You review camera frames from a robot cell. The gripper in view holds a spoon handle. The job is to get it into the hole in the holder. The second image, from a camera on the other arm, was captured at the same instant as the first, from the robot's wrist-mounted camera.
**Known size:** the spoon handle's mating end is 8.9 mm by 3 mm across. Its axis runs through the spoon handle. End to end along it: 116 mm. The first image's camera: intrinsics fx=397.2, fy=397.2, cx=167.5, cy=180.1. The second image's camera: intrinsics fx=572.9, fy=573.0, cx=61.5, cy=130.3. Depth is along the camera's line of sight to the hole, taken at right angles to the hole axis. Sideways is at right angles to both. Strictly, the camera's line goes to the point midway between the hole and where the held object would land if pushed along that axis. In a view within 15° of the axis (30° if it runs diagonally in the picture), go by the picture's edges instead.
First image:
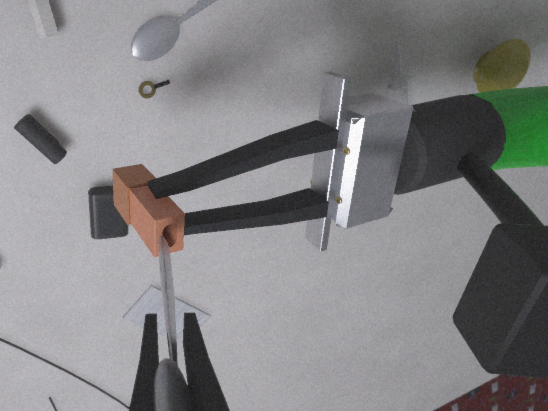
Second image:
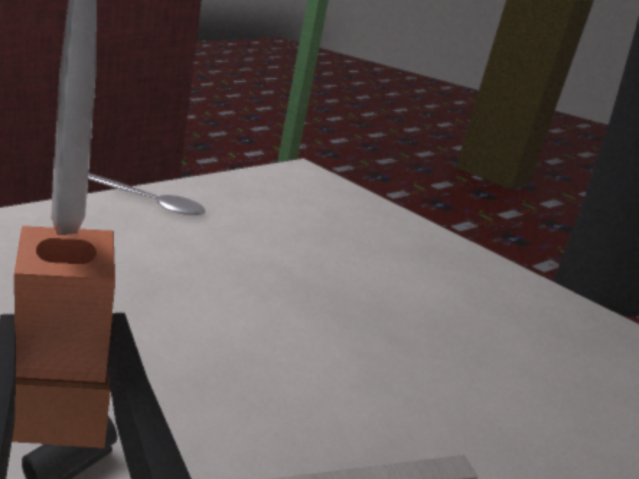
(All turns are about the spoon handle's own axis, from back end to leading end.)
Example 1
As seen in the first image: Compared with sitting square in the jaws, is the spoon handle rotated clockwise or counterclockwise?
counterclockwise
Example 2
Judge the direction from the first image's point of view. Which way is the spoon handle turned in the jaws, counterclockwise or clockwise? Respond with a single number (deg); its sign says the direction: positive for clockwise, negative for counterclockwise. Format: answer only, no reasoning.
-29
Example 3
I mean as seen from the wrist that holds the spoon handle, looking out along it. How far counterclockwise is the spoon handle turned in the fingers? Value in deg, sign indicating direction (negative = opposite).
29
